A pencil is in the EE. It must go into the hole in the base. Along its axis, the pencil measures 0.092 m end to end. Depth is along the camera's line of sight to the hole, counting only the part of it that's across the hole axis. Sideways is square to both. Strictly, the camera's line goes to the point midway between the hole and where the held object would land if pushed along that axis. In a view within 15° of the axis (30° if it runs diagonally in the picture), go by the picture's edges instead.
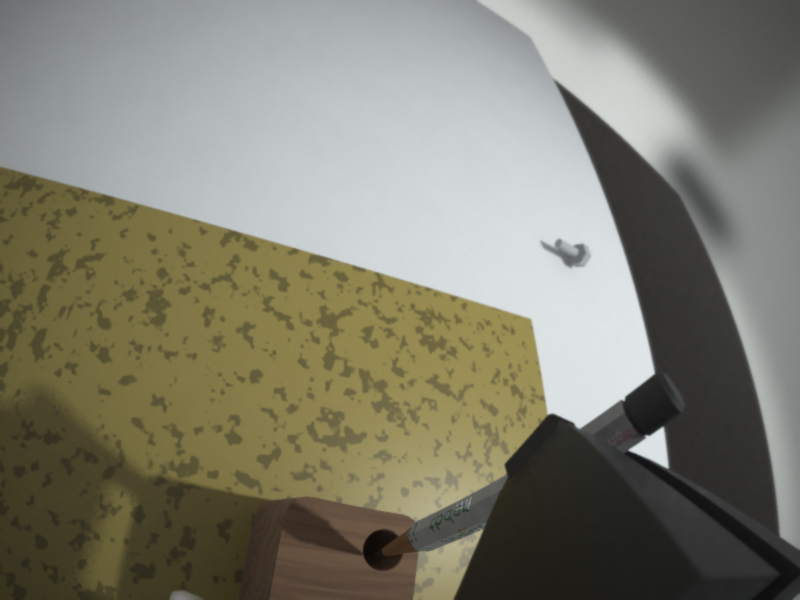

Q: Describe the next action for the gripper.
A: Tilt the pencil's back end 18 deg toward the bottom of the picture and 7 deg toward the viewer, pivoting on its leading end. Move the pencil 2.0 mm toward the top of the picture and 4.1 mm away from the viewer. Then push it straight in.
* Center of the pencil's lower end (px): [375, 555]
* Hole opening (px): [383, 550]
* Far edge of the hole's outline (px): [402, 552]
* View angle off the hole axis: 27 deg
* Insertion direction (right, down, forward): [-0.47, 0.48, 0.74]
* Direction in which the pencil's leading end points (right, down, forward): [-0.59, 0.65, 0.48]
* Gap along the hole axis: 3.4 mm
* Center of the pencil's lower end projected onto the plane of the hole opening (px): [370, 554]
